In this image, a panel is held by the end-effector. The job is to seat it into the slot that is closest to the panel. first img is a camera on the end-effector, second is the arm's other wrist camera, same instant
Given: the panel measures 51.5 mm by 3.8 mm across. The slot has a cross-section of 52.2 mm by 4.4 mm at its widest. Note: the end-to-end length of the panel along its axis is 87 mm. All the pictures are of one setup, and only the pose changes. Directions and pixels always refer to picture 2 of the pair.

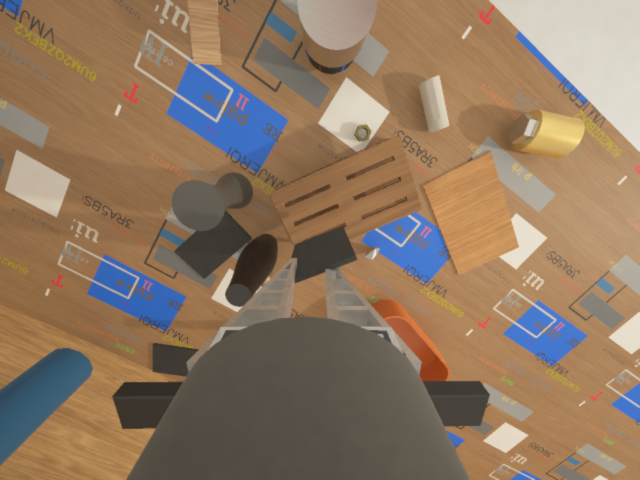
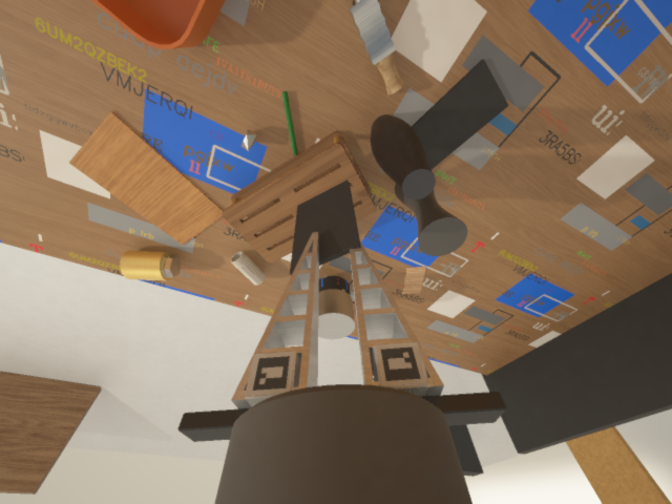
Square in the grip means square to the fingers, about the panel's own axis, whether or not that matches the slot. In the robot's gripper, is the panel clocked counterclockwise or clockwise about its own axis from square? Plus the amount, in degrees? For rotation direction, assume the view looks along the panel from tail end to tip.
Counterclockwise, 23°
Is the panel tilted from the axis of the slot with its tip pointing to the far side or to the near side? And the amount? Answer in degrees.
Near side, 2°
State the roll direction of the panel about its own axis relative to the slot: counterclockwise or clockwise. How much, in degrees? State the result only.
Clockwise, 1°
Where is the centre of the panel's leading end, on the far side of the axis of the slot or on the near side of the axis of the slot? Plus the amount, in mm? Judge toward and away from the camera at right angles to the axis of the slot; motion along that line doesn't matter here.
Far side, 3 mm
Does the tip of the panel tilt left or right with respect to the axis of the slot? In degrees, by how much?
Left, 1°
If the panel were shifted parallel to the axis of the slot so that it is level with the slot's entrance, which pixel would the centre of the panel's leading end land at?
(323, 182)

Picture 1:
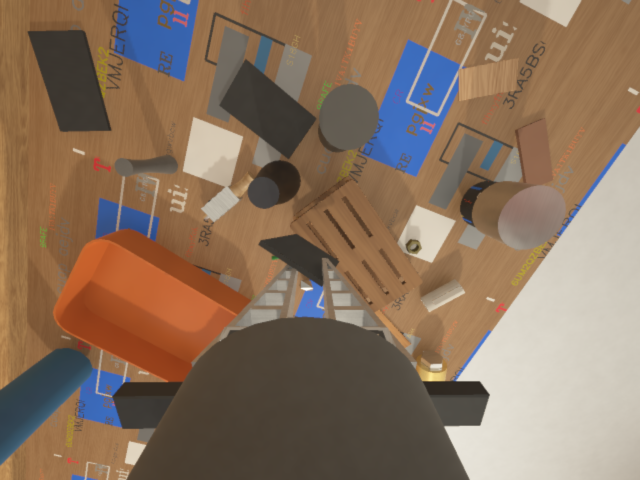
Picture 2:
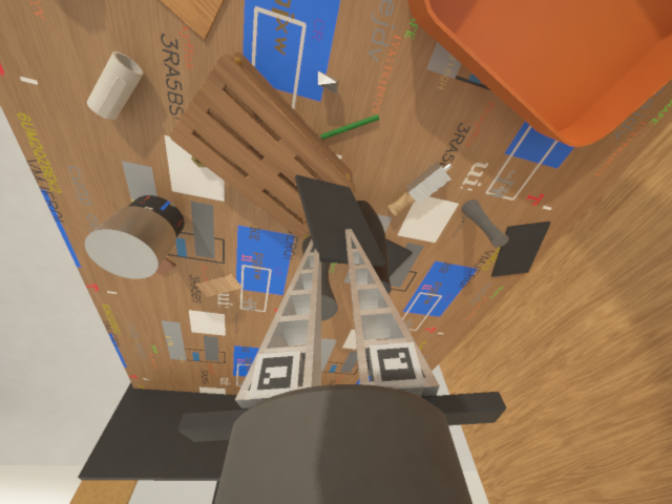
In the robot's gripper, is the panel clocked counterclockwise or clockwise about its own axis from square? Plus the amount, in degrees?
Clockwise, 31°
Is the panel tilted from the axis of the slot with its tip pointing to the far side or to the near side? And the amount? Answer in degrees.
Near side, 12°
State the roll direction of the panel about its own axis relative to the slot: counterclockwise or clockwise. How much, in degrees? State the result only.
Counterclockwise, 23°
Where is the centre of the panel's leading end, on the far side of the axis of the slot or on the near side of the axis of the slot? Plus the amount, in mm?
Near side, 3 mm
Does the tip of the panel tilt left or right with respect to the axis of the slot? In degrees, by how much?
Left, 13°
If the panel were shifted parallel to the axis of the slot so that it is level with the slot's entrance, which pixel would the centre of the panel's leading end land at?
(323, 175)

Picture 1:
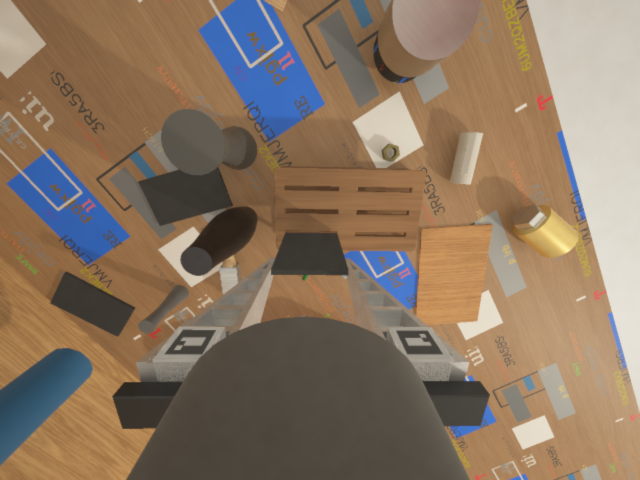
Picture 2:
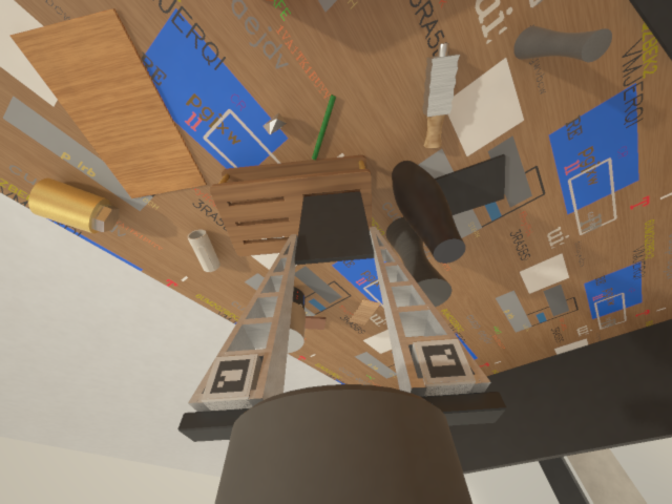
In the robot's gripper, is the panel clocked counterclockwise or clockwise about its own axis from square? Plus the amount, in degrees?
0°
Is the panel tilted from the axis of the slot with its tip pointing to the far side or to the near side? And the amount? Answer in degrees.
0°
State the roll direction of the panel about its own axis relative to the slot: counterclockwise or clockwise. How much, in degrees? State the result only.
0°
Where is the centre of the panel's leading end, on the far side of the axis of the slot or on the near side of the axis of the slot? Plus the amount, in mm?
0 mm
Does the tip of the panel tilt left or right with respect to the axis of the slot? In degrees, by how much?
0°
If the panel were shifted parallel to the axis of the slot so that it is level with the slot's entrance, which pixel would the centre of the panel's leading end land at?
(332, 194)
